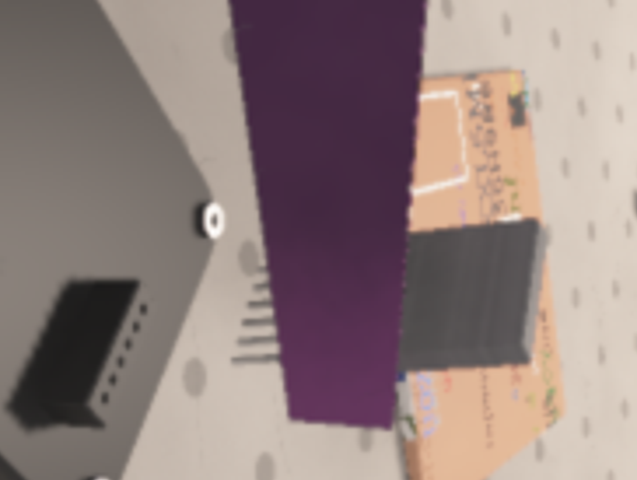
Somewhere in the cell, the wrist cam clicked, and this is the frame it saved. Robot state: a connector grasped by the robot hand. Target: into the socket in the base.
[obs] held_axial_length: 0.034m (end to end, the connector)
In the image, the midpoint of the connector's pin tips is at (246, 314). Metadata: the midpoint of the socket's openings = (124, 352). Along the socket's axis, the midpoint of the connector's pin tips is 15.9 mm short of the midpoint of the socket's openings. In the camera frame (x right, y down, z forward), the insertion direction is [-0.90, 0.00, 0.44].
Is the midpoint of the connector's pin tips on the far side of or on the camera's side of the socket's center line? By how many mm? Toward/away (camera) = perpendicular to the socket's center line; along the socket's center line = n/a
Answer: Far side, 0.5 mm

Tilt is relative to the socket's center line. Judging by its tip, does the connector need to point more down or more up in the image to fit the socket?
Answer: up

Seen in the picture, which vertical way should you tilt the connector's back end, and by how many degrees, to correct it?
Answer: Down, 6°
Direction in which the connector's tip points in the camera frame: [-0.89, 0.10, 0.45]
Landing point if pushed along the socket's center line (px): (128, 311)
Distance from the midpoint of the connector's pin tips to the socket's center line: 4.9 mm
